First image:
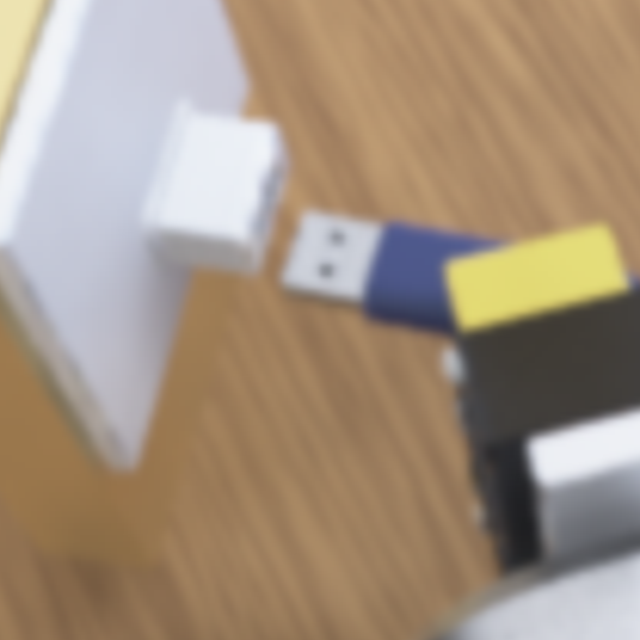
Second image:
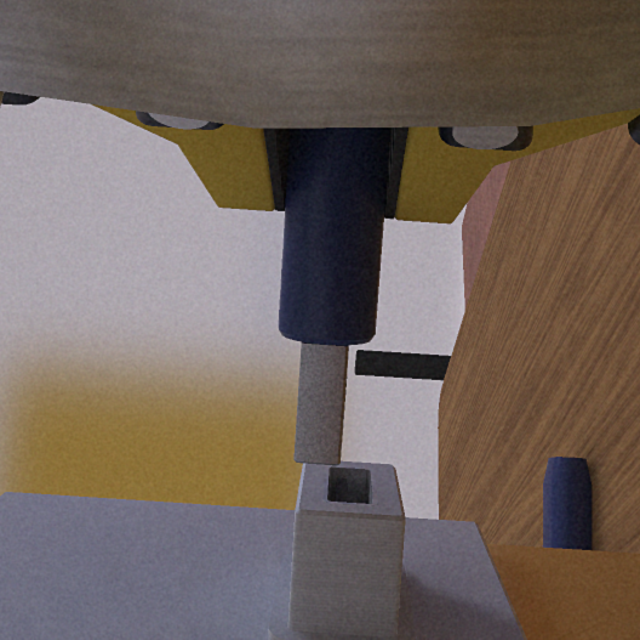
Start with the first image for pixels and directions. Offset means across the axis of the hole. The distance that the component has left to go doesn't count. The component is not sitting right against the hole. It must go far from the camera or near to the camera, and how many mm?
Far from the camera, by 7 mm.
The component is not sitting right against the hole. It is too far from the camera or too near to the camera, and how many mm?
Too near to the camera, by 7 mm.
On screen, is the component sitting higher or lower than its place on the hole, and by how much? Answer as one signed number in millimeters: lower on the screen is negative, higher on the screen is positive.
-7 mm
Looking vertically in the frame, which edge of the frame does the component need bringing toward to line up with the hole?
The top edge
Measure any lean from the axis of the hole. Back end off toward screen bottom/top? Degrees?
Toward screen bottom, 3°
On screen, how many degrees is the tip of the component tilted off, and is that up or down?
3°, up
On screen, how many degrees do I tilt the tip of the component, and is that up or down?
3°, down
